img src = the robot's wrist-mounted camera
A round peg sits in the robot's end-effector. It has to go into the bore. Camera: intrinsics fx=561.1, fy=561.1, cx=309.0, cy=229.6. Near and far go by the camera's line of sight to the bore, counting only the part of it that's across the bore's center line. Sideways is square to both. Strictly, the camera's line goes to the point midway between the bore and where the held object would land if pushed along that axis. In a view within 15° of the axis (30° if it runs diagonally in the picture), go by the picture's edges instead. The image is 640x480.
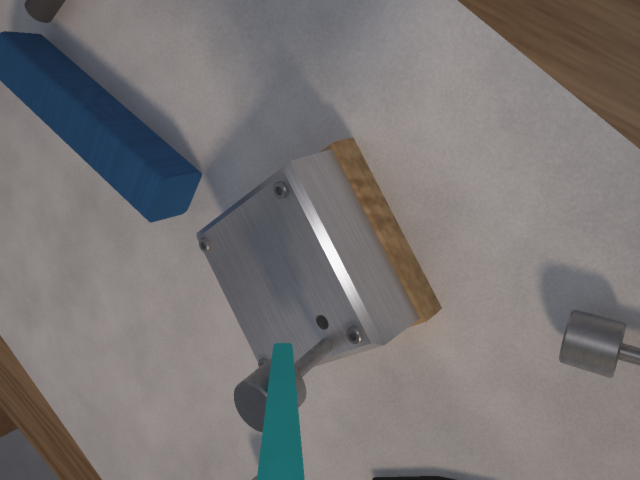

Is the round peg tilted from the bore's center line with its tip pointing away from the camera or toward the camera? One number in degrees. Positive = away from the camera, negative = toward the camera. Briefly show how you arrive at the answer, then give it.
Tip at [326, 345]
30 mm back along its center line: [258, 404]
If it were straight, that would be at [247, 398]
The difference has a component of 5.3 px toward the camera
At about 2.24 px/mm, that's 5.3 / 2.24 = 2.4 mm
Its tail end leans asin(2.4 / 30) = 5° that way, so its tip points away from the camera
Final answer: 5
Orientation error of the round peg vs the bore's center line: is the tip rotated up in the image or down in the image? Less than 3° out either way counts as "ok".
up
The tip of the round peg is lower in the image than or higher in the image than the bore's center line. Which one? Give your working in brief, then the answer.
Tip at [326, 345], bore at [322, 322]
Gap along the axis ≈ 0.4 mm
Pushed straight in, it lands at [327, 344]
Its miss has a component of 21.5 px down in the image
Scale that way ≈ 3.65 px/mm
Offset = 21.5 / 3.65 = 5.9 mm
Final answer: lower
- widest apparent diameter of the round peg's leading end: 15 px
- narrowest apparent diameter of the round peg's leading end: 10 px
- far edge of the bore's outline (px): [317, 325]
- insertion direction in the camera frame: [0.66, -0.28, 0.70]
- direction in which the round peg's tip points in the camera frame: [0.56, -0.32, 0.76]
